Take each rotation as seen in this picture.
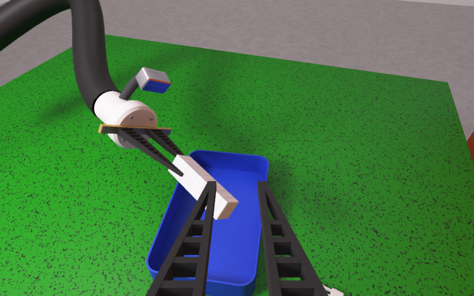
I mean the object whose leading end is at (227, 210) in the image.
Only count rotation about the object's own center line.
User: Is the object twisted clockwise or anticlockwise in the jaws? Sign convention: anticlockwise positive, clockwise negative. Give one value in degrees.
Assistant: -9

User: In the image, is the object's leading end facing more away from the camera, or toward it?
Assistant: toward

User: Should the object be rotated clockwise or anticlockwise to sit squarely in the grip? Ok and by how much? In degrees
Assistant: anticlockwise, 9°
